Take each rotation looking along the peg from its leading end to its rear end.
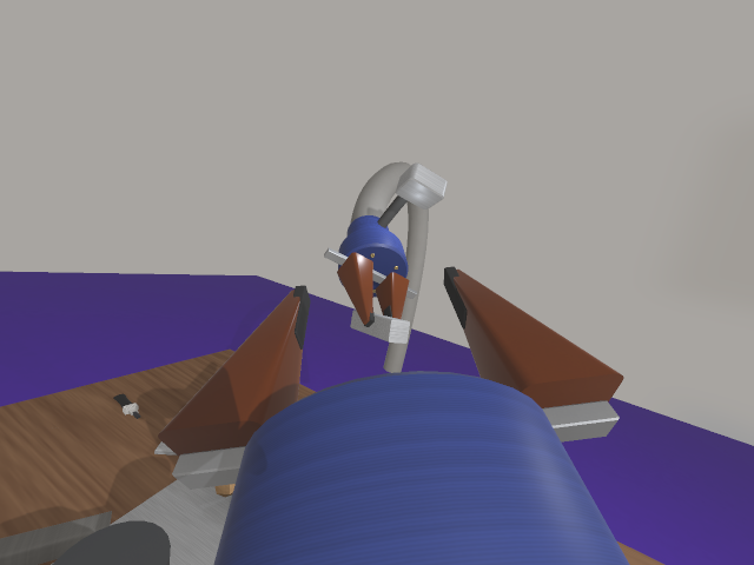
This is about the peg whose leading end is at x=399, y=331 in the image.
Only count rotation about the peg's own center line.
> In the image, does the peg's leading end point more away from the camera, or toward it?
Toward

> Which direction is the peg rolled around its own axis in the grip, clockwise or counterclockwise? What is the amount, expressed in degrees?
Counterclockwise, 14°

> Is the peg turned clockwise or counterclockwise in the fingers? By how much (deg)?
Counterclockwise, 14°
